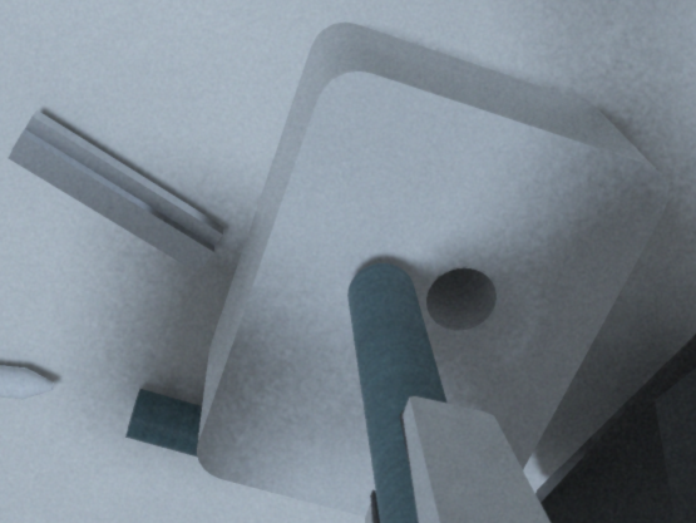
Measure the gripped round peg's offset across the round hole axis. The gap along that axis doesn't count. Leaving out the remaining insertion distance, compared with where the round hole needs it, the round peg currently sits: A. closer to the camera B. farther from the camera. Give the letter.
A
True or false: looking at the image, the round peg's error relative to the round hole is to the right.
False
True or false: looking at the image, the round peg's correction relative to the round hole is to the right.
True
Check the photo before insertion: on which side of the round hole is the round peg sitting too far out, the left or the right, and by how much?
The left, 16.3 mm
